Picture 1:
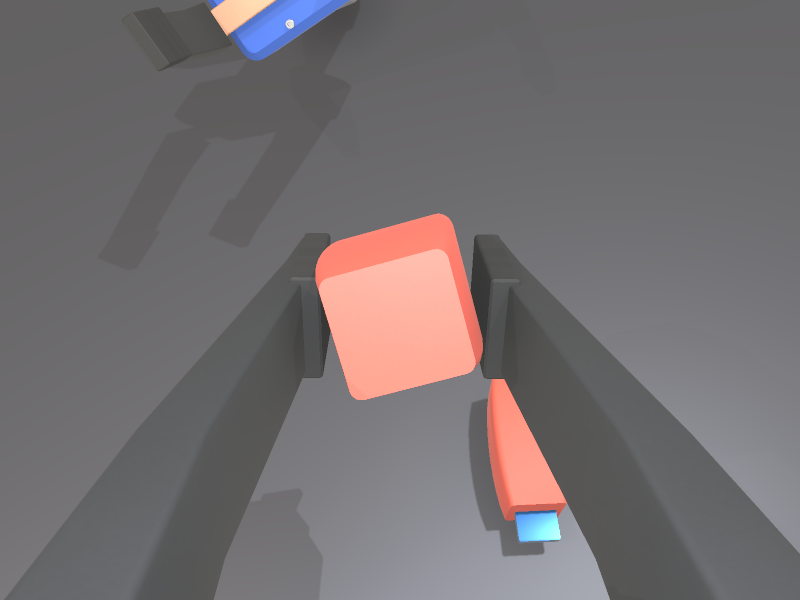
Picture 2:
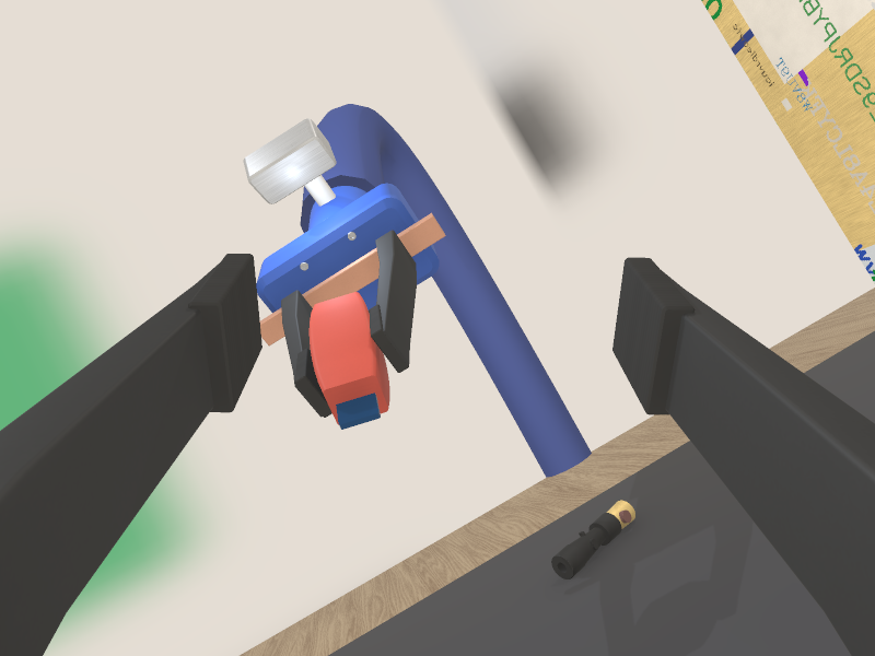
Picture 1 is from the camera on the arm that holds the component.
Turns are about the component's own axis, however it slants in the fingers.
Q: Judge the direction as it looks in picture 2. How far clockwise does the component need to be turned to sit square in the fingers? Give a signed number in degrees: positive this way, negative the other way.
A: -16
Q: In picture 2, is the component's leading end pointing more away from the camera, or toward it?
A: Toward
